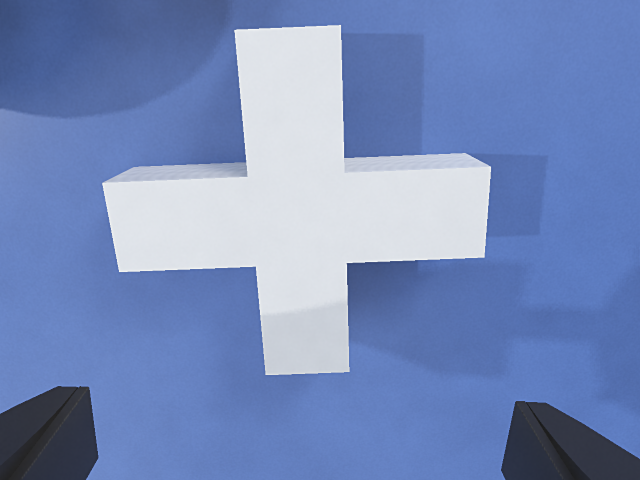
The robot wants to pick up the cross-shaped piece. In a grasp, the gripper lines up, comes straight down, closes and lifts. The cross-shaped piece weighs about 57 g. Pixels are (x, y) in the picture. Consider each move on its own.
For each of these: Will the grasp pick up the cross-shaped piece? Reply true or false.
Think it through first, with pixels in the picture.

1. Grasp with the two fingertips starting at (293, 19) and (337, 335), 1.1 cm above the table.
Way in: a finger hits the cross-shaped piece at (348, 356).
Answer: false

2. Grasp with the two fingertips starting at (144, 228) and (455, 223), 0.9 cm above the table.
Way in: a finger hits the cross-shaped piece at (126, 271).
Answer: false

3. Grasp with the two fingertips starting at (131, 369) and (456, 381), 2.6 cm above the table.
Way in: clear.
Between the pads: nothing. They close 0.6 cm short of it.
Answer: false

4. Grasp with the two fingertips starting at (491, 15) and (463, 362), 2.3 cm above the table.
Way in: clear.
Between the pads: nothing. They close 0.3 cm short of it.
Answer: false
